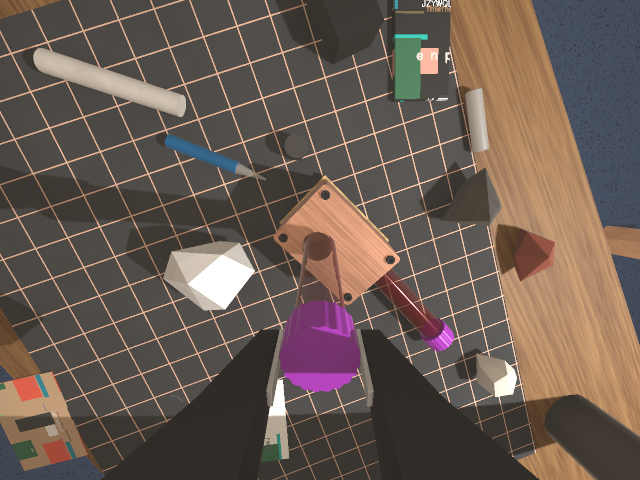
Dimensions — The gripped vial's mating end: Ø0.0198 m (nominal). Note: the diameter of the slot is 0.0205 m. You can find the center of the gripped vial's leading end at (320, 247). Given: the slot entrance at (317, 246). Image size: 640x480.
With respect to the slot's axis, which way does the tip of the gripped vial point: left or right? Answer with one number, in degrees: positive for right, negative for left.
-1
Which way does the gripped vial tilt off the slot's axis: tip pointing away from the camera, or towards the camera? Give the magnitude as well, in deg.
towards, 2°
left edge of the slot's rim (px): (301, 245)
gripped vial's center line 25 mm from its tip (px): (320, 262)
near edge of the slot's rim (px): (317, 232)
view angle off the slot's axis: 18°
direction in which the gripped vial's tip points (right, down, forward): [0.00, -0.32, 0.95]
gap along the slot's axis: 0.84 cm
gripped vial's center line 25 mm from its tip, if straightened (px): (319, 261)
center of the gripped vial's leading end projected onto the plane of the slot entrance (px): (320, 243)
